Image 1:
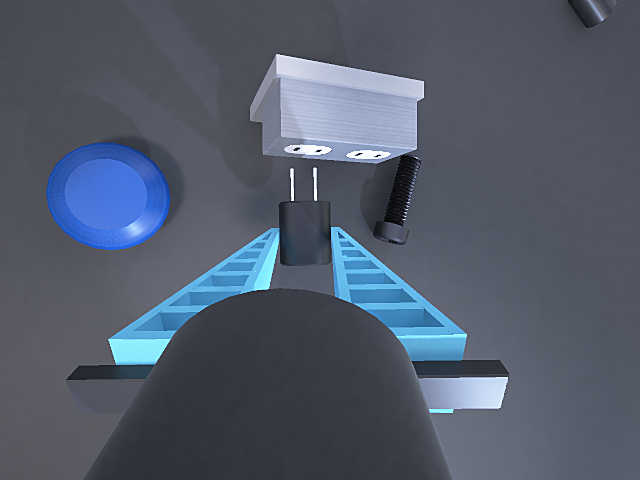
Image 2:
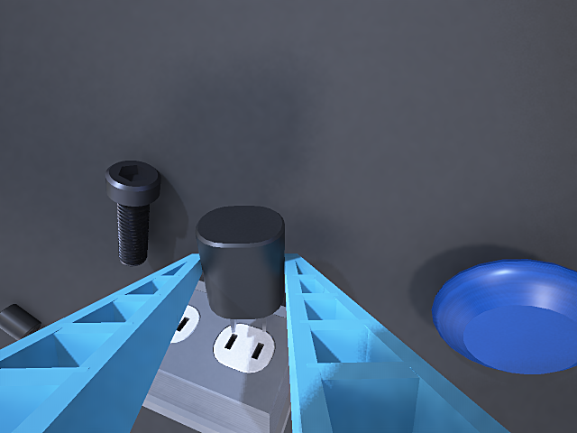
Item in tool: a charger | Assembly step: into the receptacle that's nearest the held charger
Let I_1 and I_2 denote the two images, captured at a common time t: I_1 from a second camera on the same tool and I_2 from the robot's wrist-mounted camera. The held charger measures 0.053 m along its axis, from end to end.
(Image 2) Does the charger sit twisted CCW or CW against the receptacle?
It sits twisted 21° CCW.
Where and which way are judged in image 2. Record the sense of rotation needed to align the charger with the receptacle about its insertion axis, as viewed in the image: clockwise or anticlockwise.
clockwise
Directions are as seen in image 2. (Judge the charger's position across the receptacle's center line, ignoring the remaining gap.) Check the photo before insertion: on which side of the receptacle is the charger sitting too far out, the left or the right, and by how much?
The right, 2.8 mm
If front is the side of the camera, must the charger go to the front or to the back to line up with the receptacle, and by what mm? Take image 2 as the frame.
To the front, 2.4 mm.
